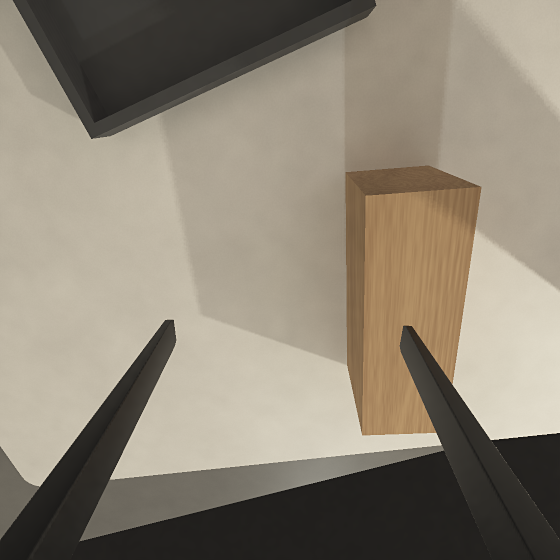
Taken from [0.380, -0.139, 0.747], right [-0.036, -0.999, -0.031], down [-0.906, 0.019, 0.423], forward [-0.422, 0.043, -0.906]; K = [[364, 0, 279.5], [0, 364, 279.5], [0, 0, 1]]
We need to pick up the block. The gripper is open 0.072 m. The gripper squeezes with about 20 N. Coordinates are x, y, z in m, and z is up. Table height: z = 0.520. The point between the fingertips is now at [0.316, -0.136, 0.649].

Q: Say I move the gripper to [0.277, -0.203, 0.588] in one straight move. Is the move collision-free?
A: Yes
